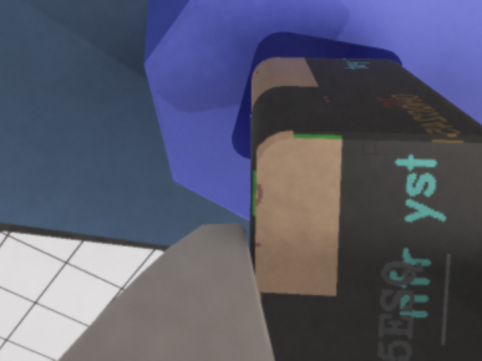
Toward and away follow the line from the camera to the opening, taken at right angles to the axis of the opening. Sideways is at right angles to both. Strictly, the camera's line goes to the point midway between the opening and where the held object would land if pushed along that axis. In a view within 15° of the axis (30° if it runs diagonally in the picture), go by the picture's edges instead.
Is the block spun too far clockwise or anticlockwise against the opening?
anticlockwise
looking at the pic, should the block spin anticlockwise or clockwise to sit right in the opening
clockwise
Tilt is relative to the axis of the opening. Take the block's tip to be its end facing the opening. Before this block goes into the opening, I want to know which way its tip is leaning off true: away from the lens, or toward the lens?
Away from the lens
